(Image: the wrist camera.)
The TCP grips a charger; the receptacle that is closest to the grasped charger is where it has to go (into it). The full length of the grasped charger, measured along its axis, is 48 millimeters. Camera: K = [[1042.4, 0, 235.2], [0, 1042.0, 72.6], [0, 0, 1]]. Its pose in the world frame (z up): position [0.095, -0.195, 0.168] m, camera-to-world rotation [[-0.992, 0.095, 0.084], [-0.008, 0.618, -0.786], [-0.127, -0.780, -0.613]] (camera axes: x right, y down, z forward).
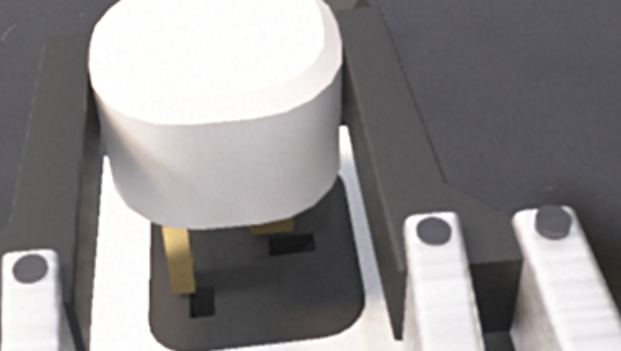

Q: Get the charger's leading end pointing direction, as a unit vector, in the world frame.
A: [0.07, -0.04, -1.00]
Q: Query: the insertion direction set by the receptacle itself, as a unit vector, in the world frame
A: [0.00, 0.00, -1.00]
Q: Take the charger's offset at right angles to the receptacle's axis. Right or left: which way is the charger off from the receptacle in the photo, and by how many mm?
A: Left, 3 mm
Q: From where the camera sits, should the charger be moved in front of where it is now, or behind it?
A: in front
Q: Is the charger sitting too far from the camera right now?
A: Yes
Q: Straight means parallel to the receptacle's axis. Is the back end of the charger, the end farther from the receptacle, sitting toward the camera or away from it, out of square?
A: Toward the camera
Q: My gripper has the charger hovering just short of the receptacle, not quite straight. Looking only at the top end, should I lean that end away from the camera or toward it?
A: Away from the camera.
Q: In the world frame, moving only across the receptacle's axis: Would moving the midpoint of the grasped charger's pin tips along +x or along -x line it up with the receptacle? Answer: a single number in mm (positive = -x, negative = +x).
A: 4
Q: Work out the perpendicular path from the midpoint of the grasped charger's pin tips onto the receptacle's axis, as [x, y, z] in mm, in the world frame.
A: [-3.5, 4.4, 0.0]
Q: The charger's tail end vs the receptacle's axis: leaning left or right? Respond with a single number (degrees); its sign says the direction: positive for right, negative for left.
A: 4
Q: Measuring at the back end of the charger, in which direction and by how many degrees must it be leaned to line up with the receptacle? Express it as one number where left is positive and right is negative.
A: +4°
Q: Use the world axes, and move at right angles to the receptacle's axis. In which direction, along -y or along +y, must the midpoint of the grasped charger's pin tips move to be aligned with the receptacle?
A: +y
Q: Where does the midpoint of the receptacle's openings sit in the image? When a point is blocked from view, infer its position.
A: x=251, y=249
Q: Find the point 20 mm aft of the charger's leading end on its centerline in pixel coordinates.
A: x=225, y=155
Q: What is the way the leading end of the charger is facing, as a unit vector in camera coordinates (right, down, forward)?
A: [0.06, 0.76, 0.65]
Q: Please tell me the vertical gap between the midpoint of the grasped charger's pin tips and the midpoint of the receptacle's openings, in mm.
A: 1
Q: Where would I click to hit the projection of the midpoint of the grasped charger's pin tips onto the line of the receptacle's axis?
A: x=250, y=246
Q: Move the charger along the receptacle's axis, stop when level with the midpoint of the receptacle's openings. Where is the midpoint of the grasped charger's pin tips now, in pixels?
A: x=232, y=233
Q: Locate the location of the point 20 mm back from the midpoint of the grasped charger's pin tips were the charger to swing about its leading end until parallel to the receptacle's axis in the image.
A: x=217, y=152
